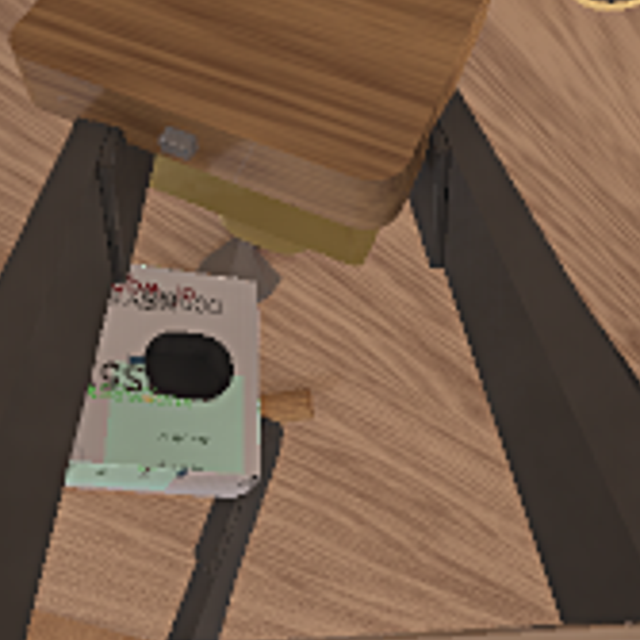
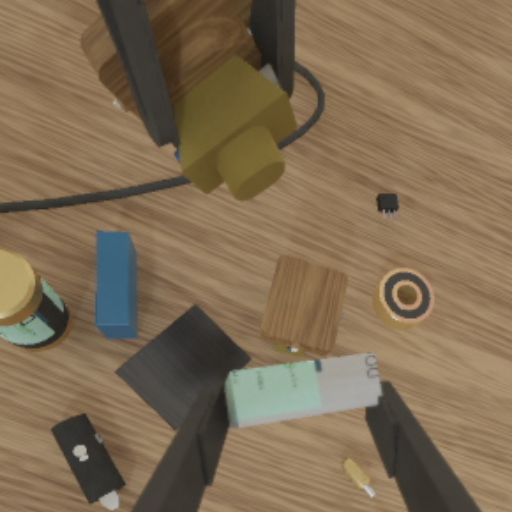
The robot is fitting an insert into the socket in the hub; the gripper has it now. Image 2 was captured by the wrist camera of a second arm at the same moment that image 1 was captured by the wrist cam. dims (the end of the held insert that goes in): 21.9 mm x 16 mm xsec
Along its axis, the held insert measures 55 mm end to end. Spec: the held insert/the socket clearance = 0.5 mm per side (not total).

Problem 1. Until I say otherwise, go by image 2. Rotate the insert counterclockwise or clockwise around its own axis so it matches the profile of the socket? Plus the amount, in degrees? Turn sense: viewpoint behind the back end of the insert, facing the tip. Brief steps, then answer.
Across its tip, its midline runs from (236, 199) to (284, 164)
Matched to the socket, that would run from (234, 192) to (284, 172)
So it's rolled about 27° clockwise
Answer: 27 deg counterclockwise
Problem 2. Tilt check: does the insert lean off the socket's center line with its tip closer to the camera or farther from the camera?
farther
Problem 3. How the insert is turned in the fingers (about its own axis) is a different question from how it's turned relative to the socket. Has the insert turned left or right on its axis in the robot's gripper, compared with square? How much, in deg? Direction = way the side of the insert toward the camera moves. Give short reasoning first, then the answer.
Across its tip, its midline runs from (236, 199) to (284, 164)
Square in the fingers, that would run from (234, 192) to (284, 172)
So it's rolled about 27° left
Answer: 27 deg left
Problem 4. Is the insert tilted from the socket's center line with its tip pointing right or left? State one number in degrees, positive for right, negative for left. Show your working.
Tip at (260, 182)
50 mm back along its center line: (187, 49)
If it were straight, that would be at (237, 47)
The difference has a component of 48.6 px left
At about 2.84 px/mm, that's 48.6 / 2.84 = 17.1 mm
Its back end leans asin(17.1 / 50) = 20° that way, so its tip points right
Answer: 20
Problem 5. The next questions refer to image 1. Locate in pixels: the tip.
(274, 213)
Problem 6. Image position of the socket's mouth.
(189, 364)
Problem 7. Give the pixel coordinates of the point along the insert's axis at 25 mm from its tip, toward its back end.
(270, 129)
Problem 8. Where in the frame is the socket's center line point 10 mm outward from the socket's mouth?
(200, 347)
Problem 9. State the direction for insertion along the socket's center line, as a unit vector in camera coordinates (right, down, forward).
[-0.35, 0.63, 0.70]
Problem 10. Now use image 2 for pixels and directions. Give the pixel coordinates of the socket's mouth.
(297, 372)
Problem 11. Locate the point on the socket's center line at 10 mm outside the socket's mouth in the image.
(293, 344)
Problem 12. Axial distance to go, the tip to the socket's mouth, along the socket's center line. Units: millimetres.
69.1 mm
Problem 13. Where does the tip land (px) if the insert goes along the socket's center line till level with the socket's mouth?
(291, 372)
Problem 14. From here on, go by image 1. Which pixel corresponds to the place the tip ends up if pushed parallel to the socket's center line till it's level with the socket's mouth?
(179, 367)
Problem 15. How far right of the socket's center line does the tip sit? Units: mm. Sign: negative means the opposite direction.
-2.4
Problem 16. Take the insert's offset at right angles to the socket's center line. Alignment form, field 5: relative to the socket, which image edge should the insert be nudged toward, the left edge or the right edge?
Right edge
